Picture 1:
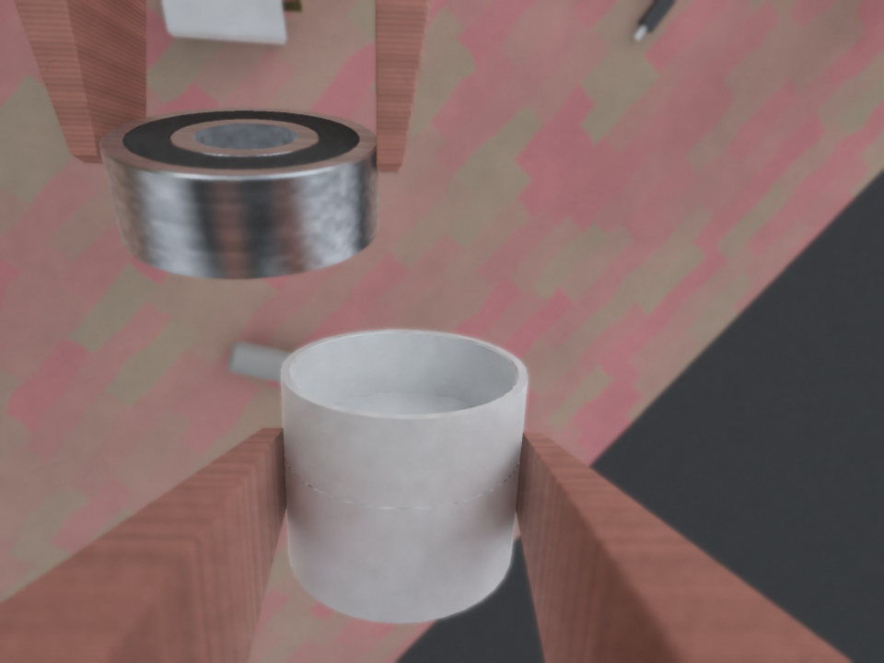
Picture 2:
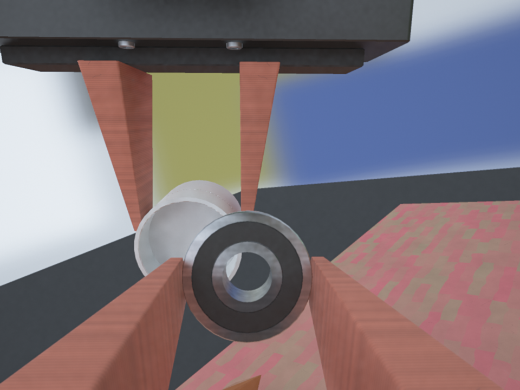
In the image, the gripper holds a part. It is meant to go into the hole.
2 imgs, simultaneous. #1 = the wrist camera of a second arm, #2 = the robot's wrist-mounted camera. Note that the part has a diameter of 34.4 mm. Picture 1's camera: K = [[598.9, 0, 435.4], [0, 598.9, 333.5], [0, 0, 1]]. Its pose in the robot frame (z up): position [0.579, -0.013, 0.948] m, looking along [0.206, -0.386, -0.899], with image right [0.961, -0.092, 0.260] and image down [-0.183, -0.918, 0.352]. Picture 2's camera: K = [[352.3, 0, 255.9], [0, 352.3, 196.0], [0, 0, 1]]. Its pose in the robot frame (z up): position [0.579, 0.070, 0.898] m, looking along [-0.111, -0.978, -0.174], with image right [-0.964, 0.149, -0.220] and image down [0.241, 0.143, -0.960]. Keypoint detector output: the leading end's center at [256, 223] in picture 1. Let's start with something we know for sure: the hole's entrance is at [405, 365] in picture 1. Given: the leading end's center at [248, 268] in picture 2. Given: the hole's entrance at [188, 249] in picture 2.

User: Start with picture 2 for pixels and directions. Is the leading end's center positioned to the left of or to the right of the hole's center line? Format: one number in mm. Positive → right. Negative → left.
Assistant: 20.2

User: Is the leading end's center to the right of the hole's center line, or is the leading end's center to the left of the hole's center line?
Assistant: right

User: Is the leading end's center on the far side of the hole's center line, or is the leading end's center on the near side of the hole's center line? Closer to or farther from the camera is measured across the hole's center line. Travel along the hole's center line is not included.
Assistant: near side

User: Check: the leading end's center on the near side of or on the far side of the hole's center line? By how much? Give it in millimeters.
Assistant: near side, 7.9 mm

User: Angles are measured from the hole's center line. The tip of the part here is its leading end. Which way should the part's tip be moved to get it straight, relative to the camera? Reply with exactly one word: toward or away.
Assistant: toward

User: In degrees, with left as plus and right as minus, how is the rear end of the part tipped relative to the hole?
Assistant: +4.1°

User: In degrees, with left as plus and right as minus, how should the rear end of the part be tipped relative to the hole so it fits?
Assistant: -4.1°
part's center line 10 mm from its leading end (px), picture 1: [248, 152]
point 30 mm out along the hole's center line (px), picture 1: [410, 168]
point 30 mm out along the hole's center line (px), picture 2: [169, 290]
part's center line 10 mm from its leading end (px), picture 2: [247, 275]
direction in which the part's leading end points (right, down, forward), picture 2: [0.00, 0.02, 1.00]
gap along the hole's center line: 21.8 mm
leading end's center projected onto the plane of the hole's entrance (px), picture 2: [248, 242]
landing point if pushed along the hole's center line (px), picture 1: [263, 368]

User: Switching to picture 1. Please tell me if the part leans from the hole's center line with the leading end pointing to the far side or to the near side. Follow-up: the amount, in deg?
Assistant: far side, 14.3 deg

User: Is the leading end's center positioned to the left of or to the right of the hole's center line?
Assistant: left

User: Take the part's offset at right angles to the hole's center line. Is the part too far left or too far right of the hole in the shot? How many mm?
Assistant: Left, 21.7 mm
